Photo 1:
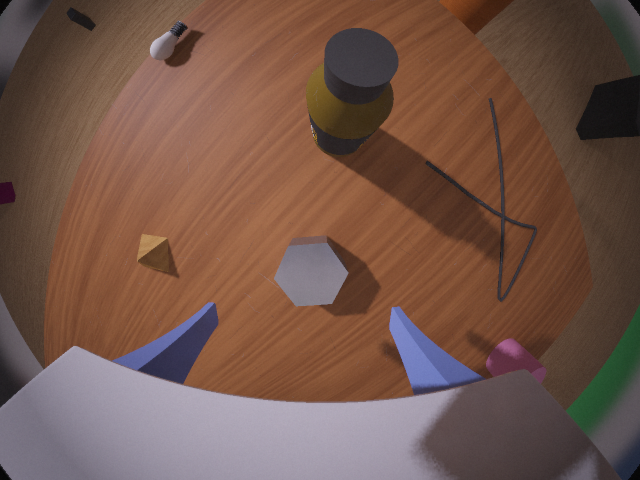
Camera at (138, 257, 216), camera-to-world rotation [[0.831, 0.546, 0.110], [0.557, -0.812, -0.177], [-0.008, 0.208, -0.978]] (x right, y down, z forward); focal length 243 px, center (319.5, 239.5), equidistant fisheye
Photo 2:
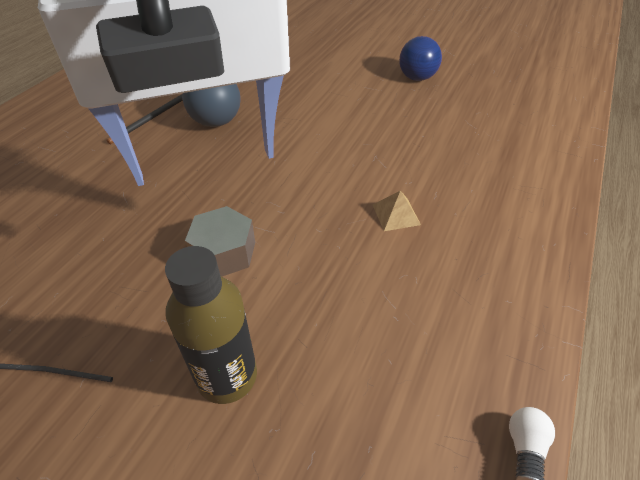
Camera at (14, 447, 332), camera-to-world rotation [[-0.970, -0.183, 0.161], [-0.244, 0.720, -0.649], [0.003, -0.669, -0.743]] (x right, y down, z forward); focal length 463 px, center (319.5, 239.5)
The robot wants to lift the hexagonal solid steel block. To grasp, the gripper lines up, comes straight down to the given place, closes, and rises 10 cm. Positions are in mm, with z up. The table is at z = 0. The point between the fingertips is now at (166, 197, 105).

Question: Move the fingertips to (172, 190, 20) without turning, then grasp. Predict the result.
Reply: It's held firmly, and lifts cleanly.

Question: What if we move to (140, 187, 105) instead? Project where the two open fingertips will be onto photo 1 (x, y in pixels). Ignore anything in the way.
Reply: (175, 298) and (341, 307)

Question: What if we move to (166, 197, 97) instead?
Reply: (222, 306) and (386, 310)

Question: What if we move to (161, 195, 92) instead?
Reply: (216, 300) and (376, 304)

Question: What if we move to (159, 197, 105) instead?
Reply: (206, 305) and (380, 311)
